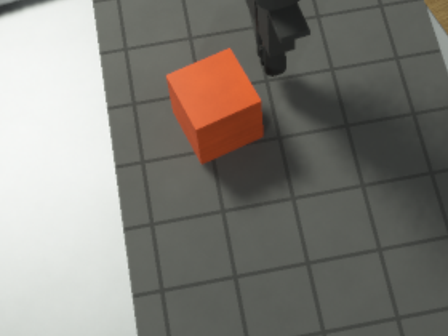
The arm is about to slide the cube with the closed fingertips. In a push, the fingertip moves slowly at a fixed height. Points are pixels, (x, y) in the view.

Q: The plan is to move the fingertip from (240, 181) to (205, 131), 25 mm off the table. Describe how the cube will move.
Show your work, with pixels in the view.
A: In the view, it goes mostly up.
The center of mass is at (215, 106).
The push's line passes left of the center of mass.
Pushing up, left of the center of mass, turns it clockwise.
Answer: It slides, and turns clockwise by about 25° (seen from above).
